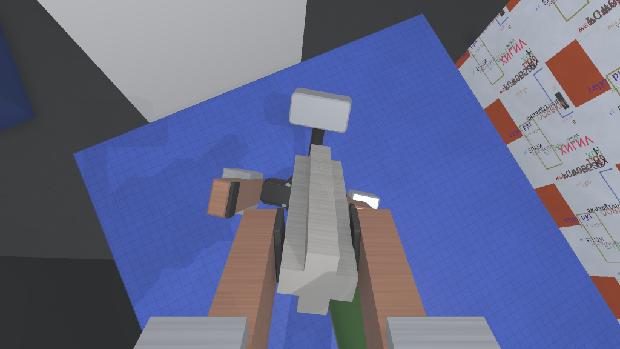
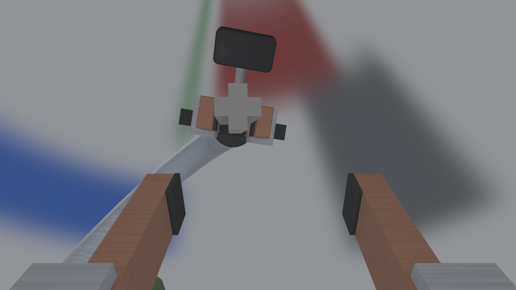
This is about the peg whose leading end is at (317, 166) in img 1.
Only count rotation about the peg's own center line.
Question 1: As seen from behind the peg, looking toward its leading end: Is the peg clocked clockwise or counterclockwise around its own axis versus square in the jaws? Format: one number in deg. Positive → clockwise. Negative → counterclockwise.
+9
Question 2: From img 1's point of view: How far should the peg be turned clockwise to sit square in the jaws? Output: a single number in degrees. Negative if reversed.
-9
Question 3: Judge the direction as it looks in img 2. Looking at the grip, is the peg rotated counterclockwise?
yes
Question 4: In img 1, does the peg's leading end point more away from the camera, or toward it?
away
